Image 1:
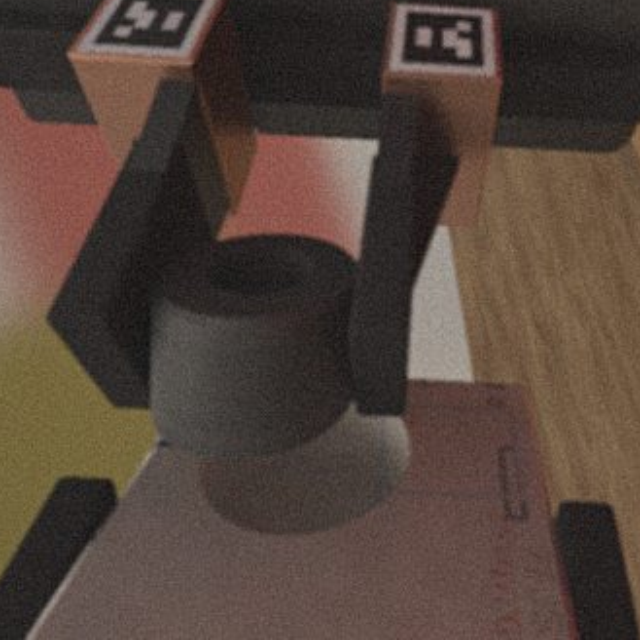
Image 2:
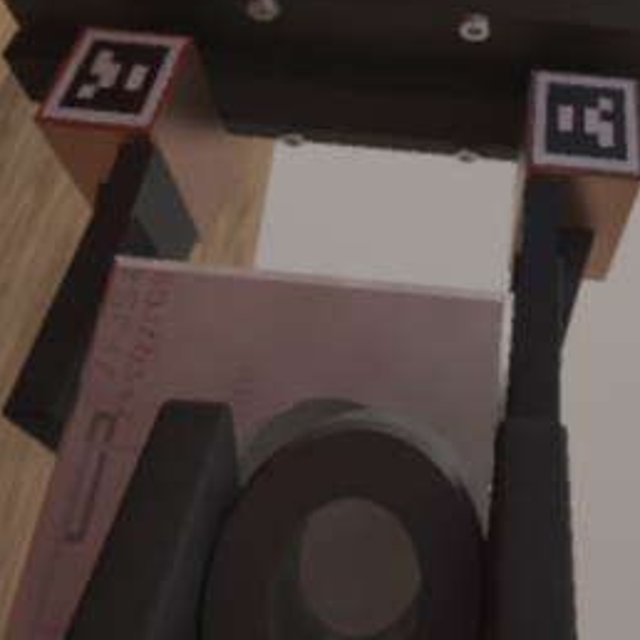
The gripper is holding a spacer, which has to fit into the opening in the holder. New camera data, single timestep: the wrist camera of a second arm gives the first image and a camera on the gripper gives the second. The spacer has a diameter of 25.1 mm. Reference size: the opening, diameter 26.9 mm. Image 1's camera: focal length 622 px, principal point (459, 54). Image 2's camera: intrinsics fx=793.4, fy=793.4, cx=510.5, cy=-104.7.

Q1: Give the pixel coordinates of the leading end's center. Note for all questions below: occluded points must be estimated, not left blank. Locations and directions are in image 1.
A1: (258, 387)
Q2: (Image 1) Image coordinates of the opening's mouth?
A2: (308, 448)
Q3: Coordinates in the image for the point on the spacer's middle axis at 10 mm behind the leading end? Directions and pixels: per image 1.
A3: (260, 314)
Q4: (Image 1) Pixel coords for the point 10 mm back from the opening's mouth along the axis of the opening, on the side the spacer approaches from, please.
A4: (311, 376)
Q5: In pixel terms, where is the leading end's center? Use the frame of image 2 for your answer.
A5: (363, 552)
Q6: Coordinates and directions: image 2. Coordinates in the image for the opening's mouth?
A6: (313, 538)
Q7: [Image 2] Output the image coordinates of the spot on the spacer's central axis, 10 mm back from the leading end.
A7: (352, 576)
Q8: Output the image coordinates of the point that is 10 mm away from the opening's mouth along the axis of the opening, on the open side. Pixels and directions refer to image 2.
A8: (296, 560)
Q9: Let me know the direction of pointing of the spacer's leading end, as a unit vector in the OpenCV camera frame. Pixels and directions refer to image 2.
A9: [-0.06, 0.50, 0.87]
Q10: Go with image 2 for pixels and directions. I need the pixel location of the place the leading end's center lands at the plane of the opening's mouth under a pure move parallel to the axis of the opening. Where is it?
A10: (372, 534)
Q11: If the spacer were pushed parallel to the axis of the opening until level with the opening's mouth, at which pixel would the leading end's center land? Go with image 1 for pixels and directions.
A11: (256, 450)
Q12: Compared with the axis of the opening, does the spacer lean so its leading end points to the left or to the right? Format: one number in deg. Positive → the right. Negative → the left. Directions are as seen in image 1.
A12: 1
